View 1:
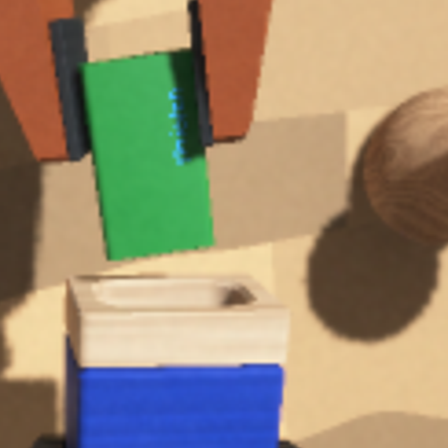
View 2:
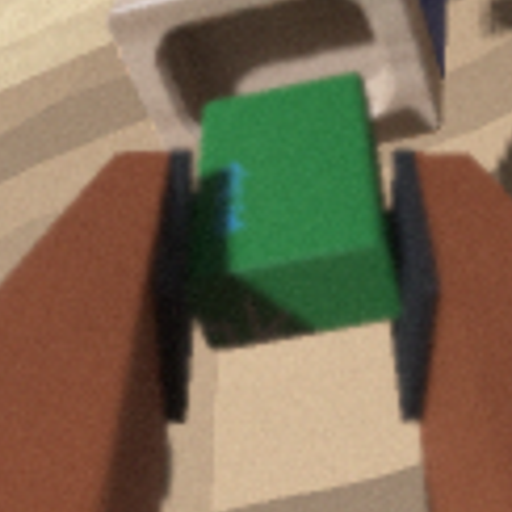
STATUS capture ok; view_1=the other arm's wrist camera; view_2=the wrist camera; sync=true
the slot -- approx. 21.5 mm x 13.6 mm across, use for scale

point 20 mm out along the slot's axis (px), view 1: [179, 151]
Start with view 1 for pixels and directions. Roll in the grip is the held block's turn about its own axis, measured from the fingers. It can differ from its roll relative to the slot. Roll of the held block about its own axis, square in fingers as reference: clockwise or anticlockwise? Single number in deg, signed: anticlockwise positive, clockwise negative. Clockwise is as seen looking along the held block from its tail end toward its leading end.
+14
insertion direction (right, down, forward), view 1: [-0.02, 0.93, 0.36]
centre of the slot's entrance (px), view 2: [273, 72]
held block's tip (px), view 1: [158, 248]
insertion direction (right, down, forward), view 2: [0.16, -0.65, 0.75]
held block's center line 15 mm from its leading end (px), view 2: [292, 211]
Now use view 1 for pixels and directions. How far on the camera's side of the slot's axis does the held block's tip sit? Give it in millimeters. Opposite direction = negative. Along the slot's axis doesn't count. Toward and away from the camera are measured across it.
-2
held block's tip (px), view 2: [290, 120]
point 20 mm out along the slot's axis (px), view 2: [237, 192]
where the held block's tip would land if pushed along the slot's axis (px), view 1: [156, 287]
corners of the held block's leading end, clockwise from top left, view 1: [104, 250], [207, 234], [215, 246], [106, 262]
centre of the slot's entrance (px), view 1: [172, 291]
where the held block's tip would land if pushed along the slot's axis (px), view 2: [298, 88]
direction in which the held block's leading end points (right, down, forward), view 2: [0.00, -0.62, 0.79]
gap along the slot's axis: 6 mm
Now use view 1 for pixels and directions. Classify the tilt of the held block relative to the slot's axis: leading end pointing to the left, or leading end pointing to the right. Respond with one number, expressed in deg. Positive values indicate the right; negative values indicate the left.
+9
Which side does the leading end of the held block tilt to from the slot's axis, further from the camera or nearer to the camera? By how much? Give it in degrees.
2° further
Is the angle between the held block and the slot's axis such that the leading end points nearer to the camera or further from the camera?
further
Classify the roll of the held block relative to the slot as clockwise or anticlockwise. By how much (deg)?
5° clockwise
